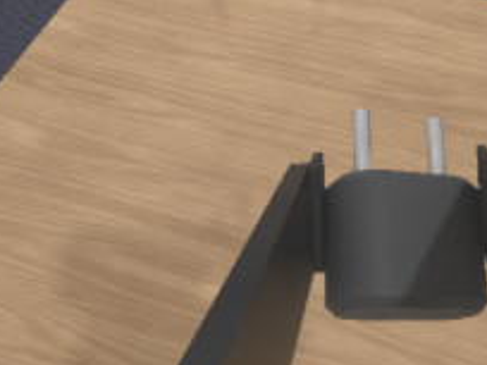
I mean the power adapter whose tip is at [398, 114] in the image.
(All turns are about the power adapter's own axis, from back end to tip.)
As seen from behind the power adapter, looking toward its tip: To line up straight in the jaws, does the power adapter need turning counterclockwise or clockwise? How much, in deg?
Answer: Counterclockwise, 24.3°
